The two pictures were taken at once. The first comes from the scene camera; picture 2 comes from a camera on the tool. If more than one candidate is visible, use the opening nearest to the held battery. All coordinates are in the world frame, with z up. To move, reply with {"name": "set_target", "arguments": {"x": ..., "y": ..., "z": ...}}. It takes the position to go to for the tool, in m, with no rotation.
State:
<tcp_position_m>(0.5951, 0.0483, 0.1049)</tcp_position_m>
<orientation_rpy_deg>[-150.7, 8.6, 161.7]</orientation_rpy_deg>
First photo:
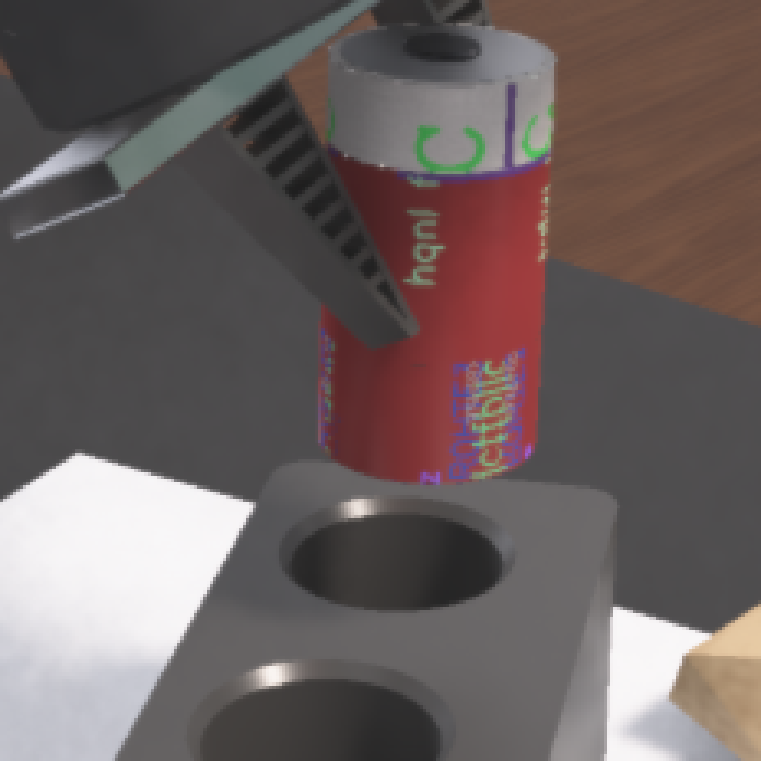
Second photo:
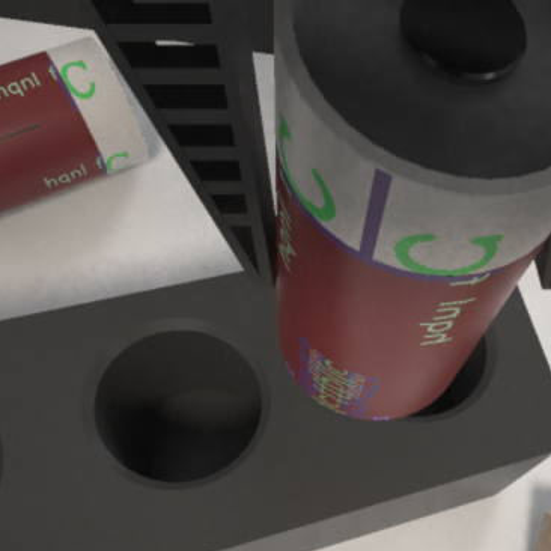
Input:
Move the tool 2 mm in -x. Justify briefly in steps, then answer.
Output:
Now at (0.5951, 0.0483, 0.1049)
Move by (-0.0020, 0.0000, 0.0000)
x: 0.5951 - 0.0020 = 0.5931
y: 0.0483 + 0.0000 = 0.0483
z: 0.1049 + 0.0000 = 0.1049
=> {"name": "set_target", "arguments": {"x": 0.5931, "y": 0.0483, "z": 0.1049}}

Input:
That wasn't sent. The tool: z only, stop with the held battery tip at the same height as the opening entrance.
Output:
{"name": "set_target", "arguments": {"x": 0.5951, "y": 0.0483, "z": 0.0769}}
